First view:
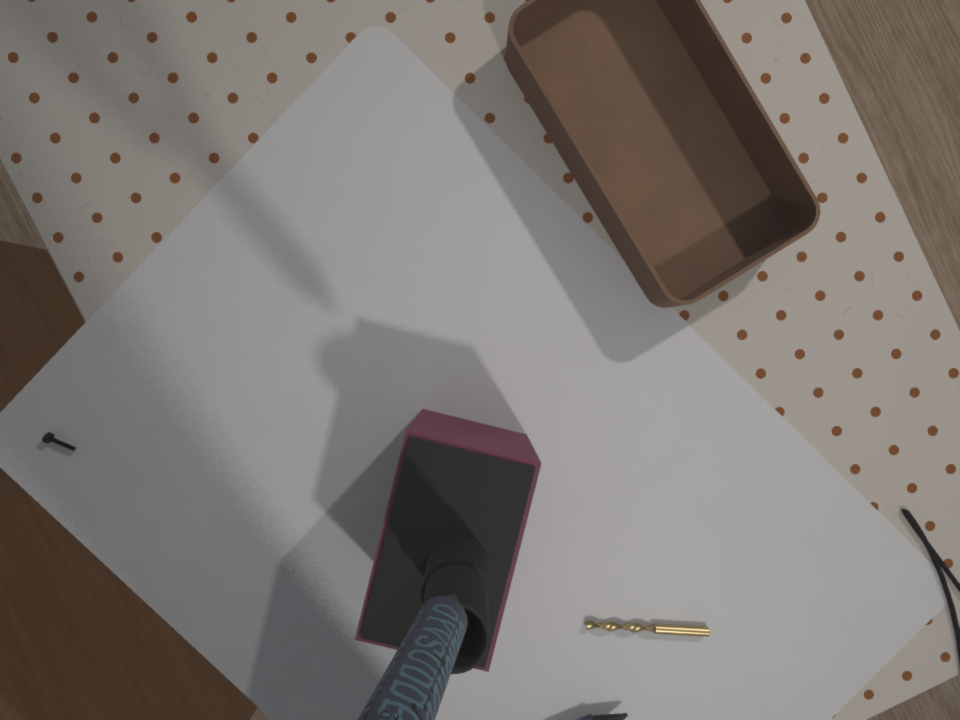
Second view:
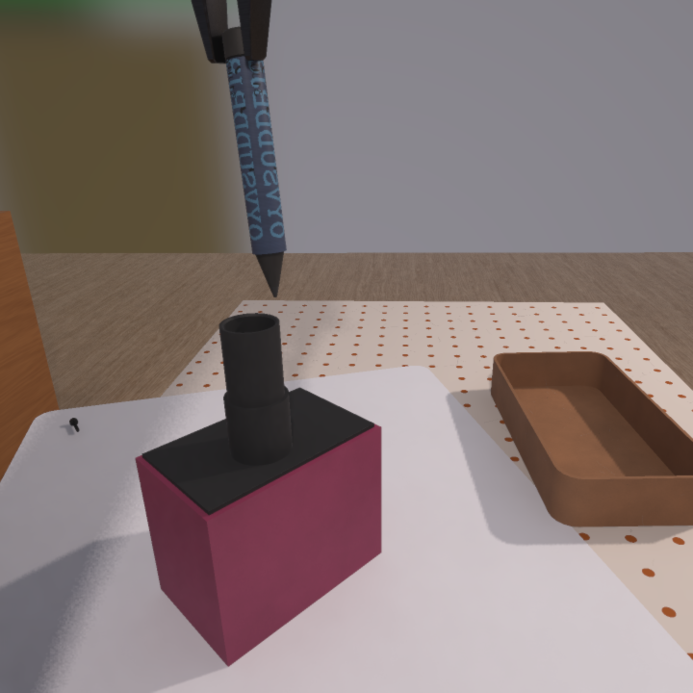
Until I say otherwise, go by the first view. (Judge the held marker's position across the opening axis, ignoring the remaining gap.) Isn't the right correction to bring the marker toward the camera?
No
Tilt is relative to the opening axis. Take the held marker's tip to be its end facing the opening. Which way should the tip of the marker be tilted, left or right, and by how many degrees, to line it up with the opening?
Left, 8 degrees
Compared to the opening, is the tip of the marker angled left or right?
Right.
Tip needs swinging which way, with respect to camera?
Toward the camera.
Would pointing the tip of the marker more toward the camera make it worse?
No
